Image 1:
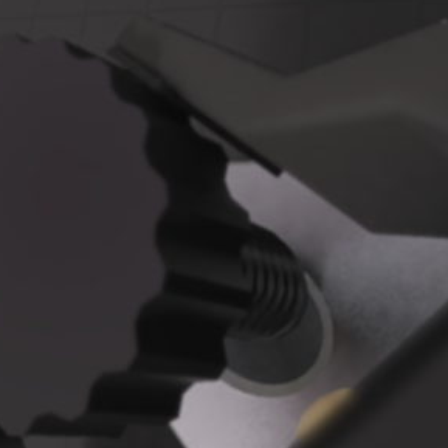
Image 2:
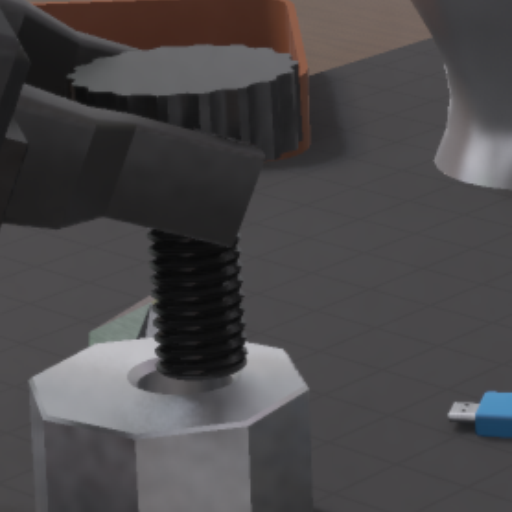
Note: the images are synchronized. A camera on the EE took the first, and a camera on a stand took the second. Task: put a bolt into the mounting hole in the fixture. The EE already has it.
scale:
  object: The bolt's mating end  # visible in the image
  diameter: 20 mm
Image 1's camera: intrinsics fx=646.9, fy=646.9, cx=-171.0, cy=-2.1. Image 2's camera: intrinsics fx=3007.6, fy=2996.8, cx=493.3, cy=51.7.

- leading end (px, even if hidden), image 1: [246, 279]
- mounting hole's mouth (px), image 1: [249, 316]
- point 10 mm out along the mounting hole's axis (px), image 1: [220, 306]
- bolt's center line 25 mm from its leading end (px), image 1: [164, 257]
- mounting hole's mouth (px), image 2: [184, 373]
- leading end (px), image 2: [202, 366]
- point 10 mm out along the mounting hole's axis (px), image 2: [182, 329]
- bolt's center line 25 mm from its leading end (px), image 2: [195, 254]
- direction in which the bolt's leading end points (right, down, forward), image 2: [0.04, 0.98, 0.21]
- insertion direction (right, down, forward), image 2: [0.01, 0.97, 0.26]
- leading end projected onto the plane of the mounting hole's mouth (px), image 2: [202, 379]
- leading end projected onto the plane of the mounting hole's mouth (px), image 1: [254, 282]
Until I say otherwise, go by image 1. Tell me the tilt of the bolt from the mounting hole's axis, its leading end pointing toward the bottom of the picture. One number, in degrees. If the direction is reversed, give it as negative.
-3
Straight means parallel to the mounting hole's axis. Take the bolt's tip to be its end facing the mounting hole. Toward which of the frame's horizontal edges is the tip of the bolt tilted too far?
Toward the top edge
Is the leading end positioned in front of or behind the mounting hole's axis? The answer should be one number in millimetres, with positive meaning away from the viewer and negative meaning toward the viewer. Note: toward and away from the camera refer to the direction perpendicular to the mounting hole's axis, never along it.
0
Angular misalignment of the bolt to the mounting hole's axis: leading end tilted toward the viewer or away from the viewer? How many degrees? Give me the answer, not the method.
toward, 1°
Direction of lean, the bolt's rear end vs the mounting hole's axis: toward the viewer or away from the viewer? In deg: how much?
away, 1°
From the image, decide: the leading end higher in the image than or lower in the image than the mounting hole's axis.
higher
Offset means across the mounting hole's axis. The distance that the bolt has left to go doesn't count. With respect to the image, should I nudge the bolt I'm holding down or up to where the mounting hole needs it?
down
